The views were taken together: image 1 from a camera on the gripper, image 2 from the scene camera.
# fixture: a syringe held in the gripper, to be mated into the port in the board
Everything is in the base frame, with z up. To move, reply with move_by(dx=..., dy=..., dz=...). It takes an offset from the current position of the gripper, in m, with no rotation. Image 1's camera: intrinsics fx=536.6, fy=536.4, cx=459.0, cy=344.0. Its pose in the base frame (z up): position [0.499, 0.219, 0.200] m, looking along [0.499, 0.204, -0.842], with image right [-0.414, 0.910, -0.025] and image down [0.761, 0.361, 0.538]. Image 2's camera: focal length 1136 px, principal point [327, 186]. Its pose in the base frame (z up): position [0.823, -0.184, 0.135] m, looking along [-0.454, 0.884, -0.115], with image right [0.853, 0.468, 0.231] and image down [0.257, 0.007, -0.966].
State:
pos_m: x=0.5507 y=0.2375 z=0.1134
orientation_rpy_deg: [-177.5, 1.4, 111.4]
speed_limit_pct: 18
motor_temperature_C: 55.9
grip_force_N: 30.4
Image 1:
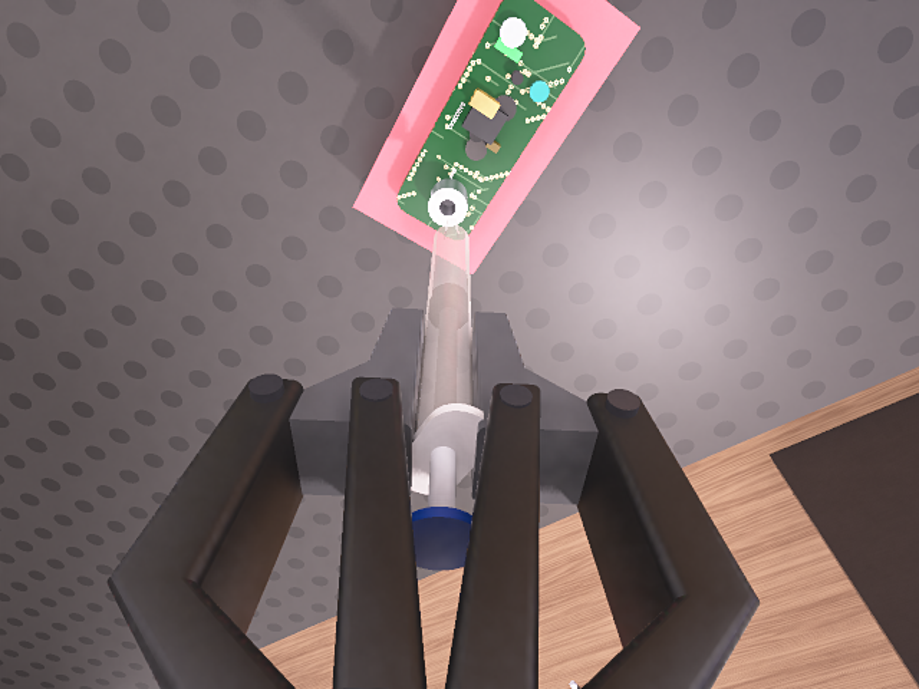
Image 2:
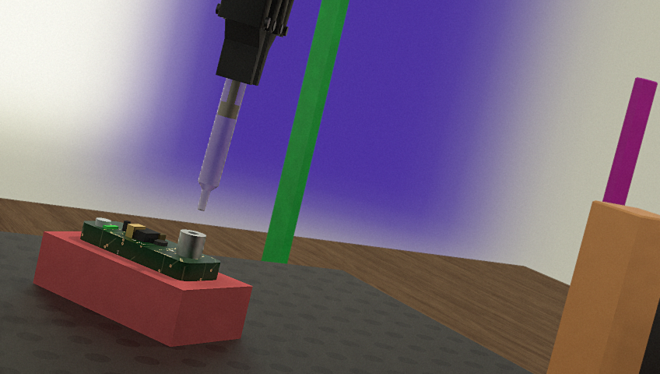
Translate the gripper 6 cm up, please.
move_by(dx=0.0000, dy=0.0000, dz=0.0600)
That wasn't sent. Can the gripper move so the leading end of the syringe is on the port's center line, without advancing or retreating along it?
move_by(dx=0.0000, dy=-0.0018, dz=0.0000)
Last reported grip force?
30.4 N
